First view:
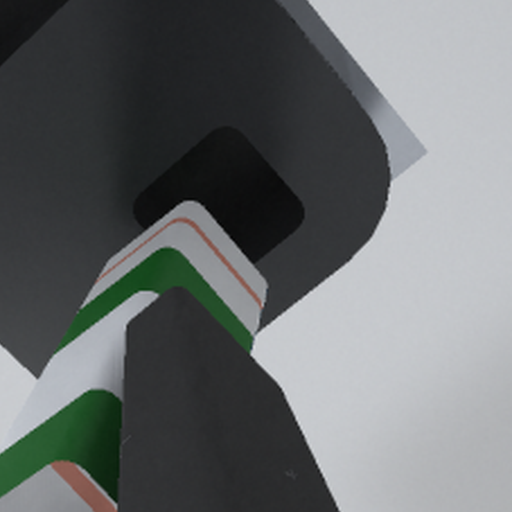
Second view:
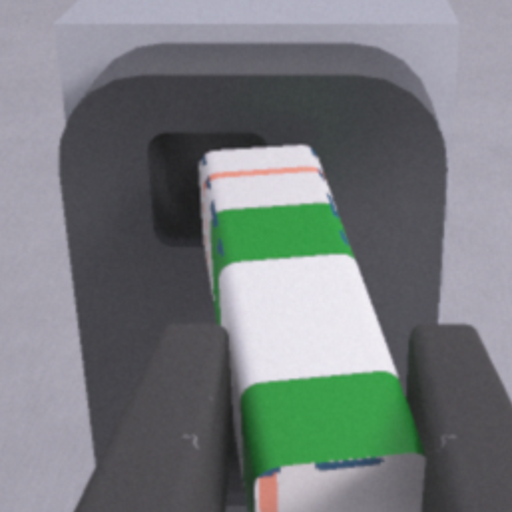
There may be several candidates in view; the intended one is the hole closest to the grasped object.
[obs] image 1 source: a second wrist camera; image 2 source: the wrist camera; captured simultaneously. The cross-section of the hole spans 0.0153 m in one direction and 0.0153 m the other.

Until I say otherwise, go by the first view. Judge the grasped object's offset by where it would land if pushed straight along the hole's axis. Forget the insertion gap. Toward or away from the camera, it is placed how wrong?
Too far away from the camera
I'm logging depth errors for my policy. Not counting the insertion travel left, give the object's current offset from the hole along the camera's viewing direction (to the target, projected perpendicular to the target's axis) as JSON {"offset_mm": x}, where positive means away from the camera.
{"offset_mm": 4.3}
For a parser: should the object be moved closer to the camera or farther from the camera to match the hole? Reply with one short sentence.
It should be moved closer to the camera.
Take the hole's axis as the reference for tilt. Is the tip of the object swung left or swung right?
It's swung right.
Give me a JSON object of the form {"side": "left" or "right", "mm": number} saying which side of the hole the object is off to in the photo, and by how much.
{"side": "left", "mm": 5.2}
